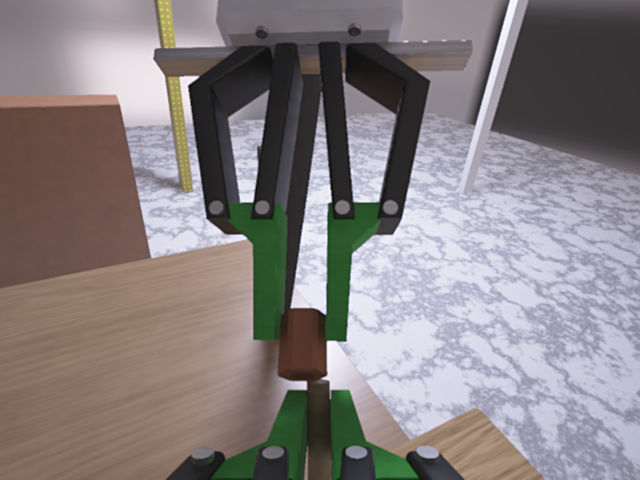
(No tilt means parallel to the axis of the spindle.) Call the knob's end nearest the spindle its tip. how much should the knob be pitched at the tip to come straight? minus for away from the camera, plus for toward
-26°
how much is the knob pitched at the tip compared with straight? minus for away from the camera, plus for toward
+26°
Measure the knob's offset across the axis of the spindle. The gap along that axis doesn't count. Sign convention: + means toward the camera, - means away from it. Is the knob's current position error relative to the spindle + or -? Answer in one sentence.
The error is +.
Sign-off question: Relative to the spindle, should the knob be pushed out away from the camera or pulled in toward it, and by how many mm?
Out away from the camera, 6.5 mm
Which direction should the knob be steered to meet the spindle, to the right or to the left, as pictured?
It should be steered to the right.
